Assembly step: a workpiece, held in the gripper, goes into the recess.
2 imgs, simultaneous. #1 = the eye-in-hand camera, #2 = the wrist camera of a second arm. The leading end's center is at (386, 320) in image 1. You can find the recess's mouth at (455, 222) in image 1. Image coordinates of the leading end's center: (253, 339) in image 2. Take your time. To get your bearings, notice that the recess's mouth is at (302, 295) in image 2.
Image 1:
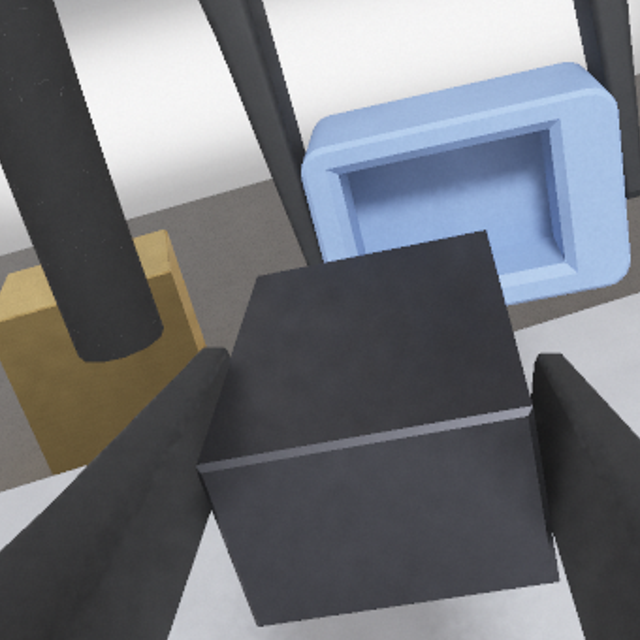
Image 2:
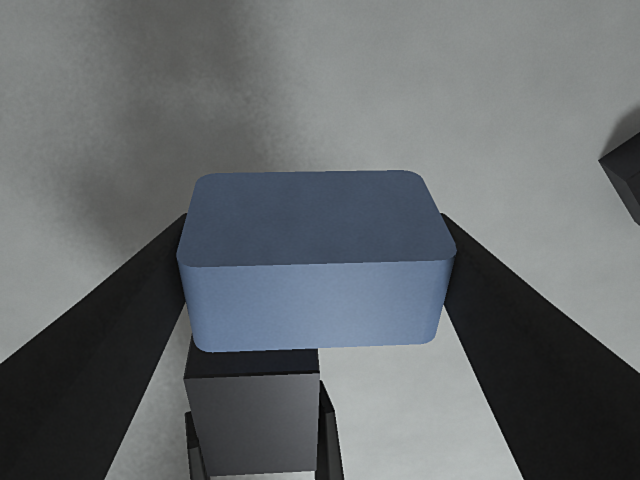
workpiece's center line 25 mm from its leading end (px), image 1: (385, 390)
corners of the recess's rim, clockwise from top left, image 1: (337, 177), (550, 131), (567, 266), (369, 305)
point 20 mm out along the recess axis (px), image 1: (462, 260)
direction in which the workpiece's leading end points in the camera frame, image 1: [0.03, -0.50, 0.86]
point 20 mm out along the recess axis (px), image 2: (302, 344)
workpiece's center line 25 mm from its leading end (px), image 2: (258, 388)
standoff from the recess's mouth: 25 mm
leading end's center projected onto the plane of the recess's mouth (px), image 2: (248, 281)
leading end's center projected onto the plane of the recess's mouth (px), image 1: (386, 268)
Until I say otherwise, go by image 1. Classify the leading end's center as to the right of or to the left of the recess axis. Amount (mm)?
left, 14 mm
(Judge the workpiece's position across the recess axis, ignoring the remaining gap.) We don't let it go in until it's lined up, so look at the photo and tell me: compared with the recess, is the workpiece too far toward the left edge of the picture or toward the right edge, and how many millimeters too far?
Toward the left edge, 14 mm
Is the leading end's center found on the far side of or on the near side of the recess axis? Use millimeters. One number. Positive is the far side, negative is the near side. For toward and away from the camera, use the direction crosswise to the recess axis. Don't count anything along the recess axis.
8
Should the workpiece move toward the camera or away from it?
toward
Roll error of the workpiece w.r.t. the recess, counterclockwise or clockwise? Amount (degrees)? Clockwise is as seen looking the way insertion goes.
0°
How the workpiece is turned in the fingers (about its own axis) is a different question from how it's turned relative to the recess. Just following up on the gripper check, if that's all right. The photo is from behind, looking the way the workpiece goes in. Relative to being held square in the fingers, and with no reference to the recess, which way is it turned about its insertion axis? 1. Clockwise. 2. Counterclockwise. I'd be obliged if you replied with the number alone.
2
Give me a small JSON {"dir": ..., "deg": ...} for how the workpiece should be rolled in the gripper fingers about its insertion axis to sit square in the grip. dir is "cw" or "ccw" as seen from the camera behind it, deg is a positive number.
{"dir": "cw", "deg": 13}
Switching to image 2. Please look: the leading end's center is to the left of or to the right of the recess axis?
left
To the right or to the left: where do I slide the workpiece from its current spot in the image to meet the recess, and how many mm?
To the right, 15 mm
